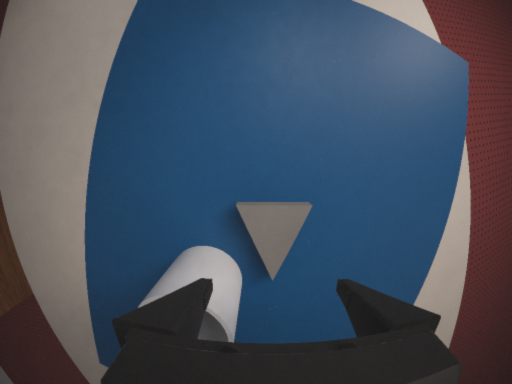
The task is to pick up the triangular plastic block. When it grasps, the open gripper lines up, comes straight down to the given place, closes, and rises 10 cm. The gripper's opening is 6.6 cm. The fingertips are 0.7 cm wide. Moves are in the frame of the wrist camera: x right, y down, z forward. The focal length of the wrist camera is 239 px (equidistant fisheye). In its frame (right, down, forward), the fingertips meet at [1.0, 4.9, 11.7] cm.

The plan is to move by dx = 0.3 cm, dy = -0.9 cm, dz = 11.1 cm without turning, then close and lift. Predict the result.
It's held firmly, and lifts cleanly.

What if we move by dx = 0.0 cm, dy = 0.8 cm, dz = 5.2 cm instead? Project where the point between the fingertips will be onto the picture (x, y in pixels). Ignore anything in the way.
[270, 269]

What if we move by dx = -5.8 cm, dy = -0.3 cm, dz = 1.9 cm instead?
[178, 266]

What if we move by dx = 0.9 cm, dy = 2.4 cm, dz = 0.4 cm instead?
[290, 320]

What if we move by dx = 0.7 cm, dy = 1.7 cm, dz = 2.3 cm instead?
[282, 296]
